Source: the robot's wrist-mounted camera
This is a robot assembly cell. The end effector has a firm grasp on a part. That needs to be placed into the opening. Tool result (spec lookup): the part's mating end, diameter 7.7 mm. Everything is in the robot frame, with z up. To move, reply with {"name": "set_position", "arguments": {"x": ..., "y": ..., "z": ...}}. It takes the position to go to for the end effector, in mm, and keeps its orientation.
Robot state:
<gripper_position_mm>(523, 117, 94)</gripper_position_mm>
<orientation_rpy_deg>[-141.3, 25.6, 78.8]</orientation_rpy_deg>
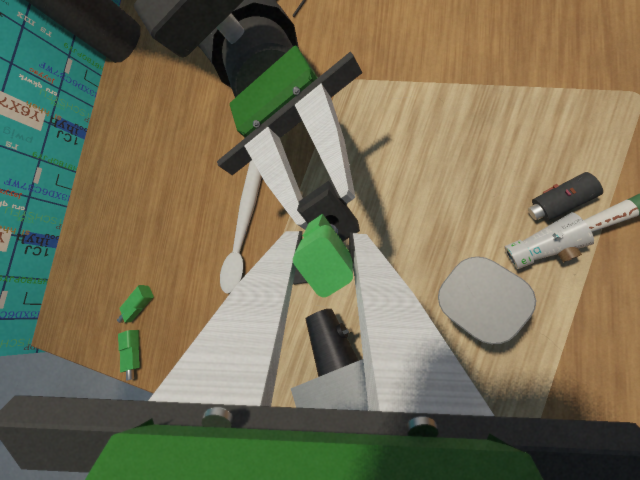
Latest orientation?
[-141.3, 25.6, 78.8]

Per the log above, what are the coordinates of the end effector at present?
(523, 117, 94)
